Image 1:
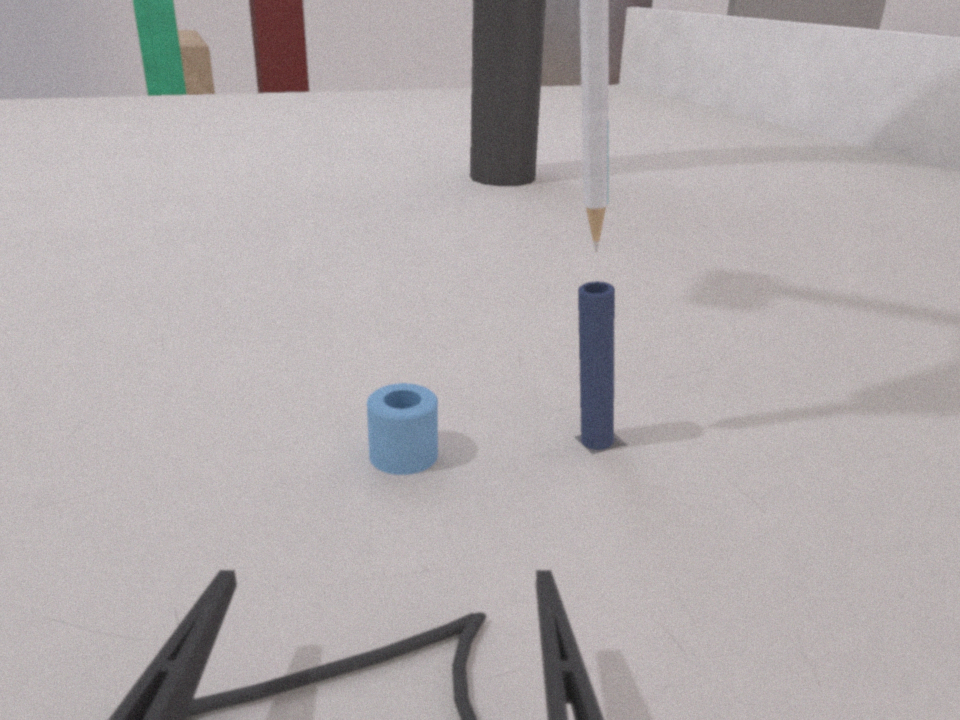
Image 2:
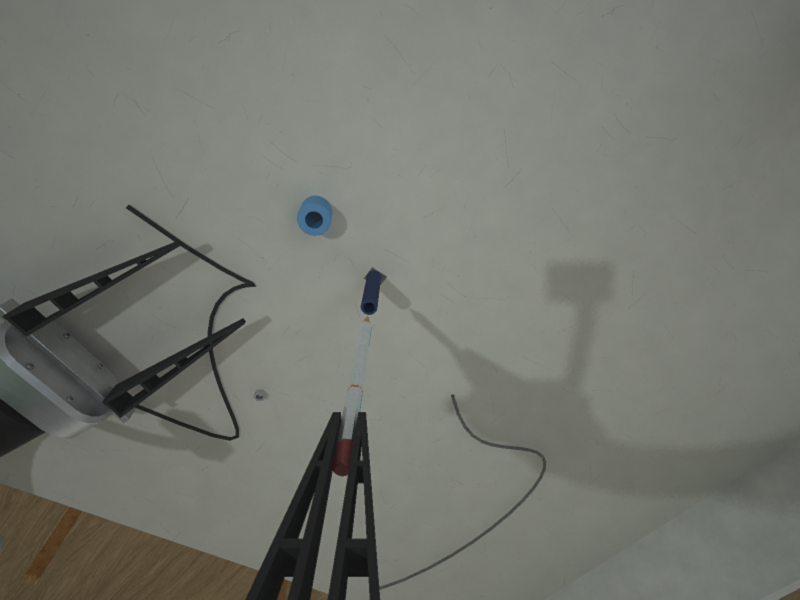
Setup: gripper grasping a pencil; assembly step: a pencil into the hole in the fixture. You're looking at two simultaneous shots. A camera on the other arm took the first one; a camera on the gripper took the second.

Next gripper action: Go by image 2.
It's lined up and straight, so guide it straight in.
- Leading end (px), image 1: (596, 251)
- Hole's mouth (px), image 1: (596, 288)
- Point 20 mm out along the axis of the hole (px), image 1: (595, 228)
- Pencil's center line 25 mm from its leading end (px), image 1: (595, 172)
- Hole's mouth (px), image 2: (369, 307)
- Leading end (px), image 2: (367, 315)
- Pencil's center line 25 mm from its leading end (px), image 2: (364, 333)
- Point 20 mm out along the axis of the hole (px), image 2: (366, 320)
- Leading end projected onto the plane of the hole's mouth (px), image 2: (369, 307)
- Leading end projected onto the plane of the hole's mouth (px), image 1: (596, 288)

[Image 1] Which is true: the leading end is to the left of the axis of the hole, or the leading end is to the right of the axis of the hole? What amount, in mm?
0.1 mm right
